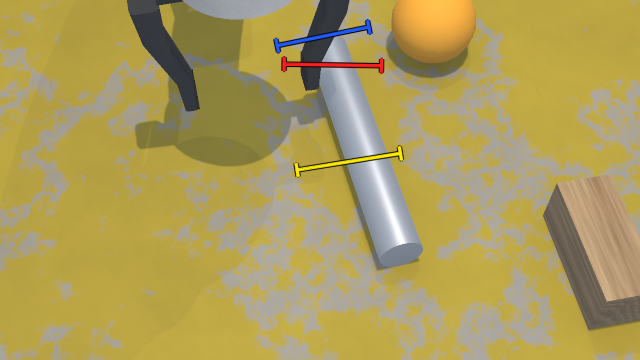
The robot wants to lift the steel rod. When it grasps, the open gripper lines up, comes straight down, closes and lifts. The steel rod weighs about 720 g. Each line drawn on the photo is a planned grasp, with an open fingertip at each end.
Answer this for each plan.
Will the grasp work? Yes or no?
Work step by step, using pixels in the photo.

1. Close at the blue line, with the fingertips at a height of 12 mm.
Open fingertips: (277, 45) and (368, 27)
Way in: clear.
Between the pads: nothing. They close 6 mm to the side of it.
Answer: No
